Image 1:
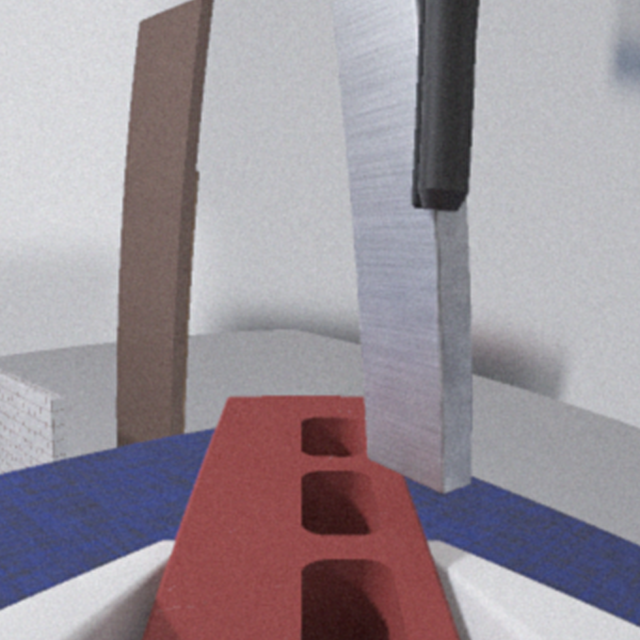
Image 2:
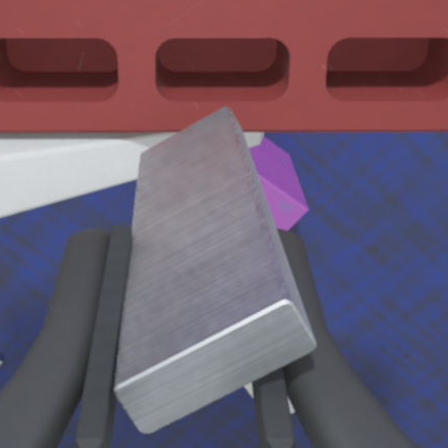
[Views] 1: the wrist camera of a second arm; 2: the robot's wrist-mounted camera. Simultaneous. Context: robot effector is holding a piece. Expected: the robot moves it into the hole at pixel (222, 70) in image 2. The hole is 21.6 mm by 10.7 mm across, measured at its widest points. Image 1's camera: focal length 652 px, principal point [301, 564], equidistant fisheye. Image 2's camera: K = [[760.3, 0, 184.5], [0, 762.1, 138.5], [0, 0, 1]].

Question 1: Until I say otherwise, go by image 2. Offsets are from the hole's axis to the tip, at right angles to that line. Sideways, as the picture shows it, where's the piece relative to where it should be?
Too far left
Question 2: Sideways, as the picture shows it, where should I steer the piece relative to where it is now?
Further right
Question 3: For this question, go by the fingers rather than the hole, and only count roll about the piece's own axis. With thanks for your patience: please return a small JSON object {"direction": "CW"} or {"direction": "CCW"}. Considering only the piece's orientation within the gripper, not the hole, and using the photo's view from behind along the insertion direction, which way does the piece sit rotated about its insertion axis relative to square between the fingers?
{"direction": "CCW"}
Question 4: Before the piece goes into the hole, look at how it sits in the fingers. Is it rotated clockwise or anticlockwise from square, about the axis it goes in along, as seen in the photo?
It's rotated anticlockwise from square.
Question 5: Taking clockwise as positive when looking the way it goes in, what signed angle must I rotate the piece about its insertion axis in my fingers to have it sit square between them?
29.7°
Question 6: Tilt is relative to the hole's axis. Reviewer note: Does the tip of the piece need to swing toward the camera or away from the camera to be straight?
The tip needs to swing 5.0° toward the camera.
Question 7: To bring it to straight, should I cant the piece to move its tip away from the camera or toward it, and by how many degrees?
Tip toward the camera, 5.0°
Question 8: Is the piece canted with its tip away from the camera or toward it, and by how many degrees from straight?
Tip away from the camera, 5.0°
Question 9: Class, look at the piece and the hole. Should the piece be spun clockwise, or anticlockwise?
clockwise
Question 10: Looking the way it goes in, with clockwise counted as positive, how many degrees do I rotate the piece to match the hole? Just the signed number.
+29.6
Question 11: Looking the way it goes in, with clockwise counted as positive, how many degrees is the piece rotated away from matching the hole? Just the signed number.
-29.6
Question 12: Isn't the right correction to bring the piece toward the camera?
Yes
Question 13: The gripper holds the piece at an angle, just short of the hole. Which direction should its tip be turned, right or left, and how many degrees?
Right, 1.5 degrees
